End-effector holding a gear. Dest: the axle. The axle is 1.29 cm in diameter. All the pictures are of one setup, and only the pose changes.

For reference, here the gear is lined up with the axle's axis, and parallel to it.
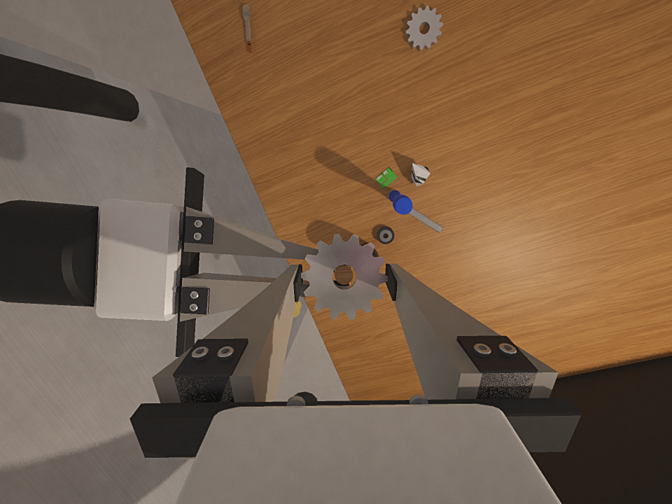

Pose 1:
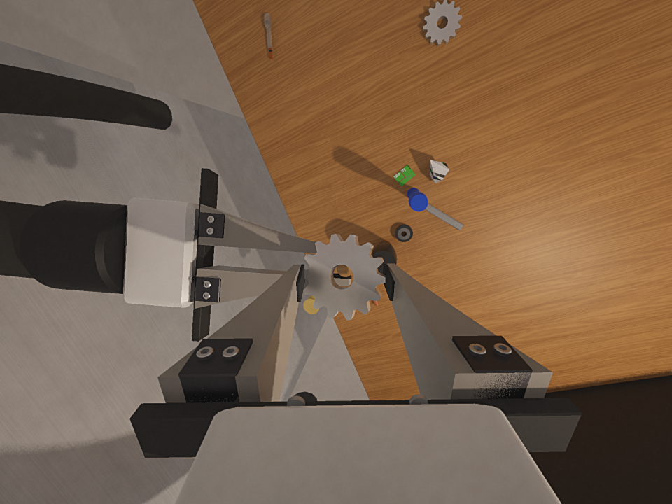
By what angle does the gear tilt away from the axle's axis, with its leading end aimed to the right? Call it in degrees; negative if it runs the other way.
+9
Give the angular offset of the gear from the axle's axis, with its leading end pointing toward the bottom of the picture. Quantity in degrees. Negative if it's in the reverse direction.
0
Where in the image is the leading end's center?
[344, 275]
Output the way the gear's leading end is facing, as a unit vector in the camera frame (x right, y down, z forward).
[0.25, -0.04, 0.97]

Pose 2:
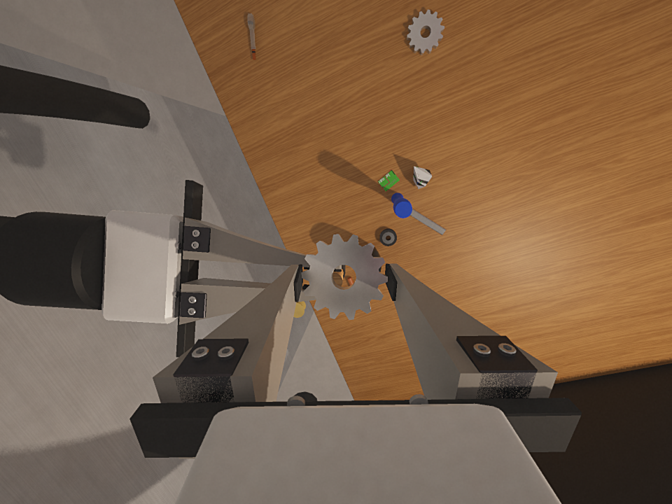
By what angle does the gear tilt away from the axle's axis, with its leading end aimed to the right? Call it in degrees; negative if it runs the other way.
+3
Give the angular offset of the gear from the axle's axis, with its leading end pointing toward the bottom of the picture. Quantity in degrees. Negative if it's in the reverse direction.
0
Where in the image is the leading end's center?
[344, 275]
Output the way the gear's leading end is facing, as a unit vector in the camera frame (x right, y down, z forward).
[0.08, -0.05, 1.00]

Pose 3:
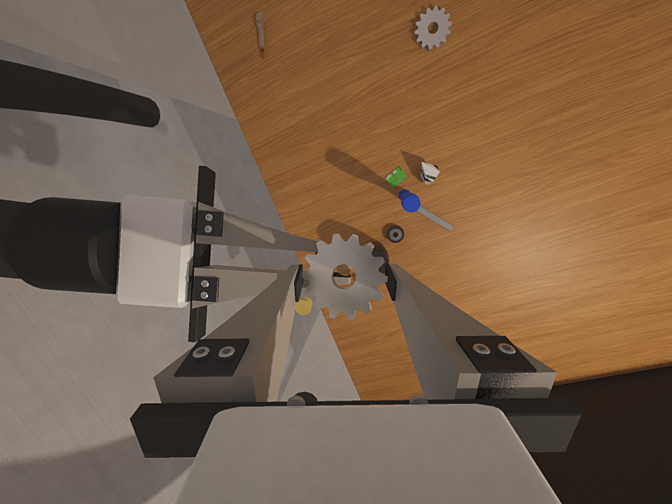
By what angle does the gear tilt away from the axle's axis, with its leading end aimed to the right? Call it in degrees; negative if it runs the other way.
+5
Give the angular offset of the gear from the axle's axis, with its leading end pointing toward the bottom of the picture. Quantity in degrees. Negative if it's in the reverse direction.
+1
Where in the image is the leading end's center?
[345, 275]
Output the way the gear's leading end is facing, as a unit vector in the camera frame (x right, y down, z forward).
[0.13, -0.02, 0.99]

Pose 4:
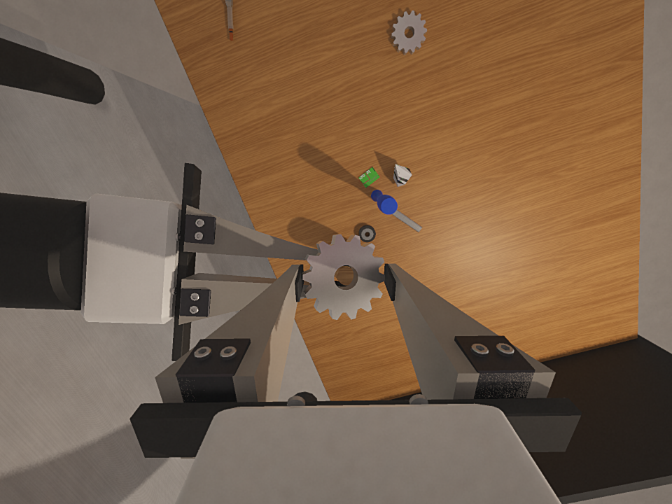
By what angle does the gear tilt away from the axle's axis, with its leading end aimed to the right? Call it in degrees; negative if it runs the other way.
-7
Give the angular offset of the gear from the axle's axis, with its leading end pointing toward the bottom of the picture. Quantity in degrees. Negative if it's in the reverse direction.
-1
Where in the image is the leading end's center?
[342, 275]
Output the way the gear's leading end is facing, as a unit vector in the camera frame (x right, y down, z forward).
[-0.24, -0.08, 0.97]

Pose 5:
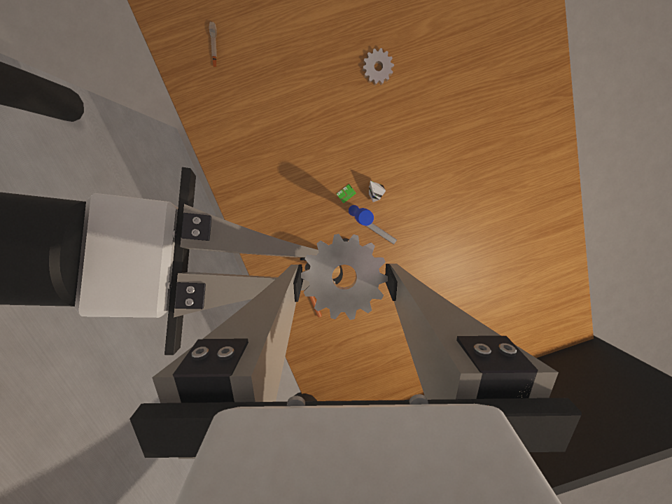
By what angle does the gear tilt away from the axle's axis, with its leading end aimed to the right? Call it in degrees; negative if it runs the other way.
+11
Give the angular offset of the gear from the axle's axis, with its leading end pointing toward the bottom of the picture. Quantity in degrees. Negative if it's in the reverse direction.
-4
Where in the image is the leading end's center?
[343, 275]
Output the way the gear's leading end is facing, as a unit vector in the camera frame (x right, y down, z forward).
[-0.01, -0.04, 1.00]

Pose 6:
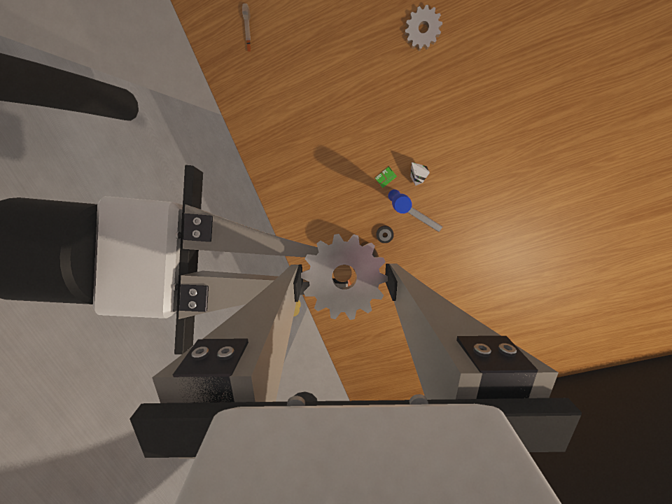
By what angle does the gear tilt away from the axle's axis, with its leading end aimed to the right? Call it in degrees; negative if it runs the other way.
0
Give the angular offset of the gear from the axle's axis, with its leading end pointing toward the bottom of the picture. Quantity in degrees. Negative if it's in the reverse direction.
0
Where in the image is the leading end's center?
[343, 275]
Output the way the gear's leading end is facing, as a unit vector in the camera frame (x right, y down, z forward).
[-0.01, -0.04, 1.00]

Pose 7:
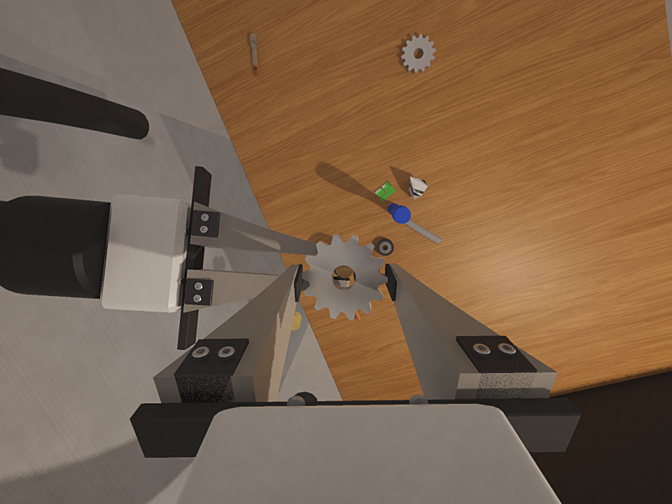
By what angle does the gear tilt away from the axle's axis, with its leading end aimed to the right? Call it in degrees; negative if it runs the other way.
+8
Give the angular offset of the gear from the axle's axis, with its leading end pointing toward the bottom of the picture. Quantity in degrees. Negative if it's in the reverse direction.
-7
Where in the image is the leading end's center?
[345, 275]
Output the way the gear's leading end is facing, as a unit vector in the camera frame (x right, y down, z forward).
[0.12, -0.09, 0.99]
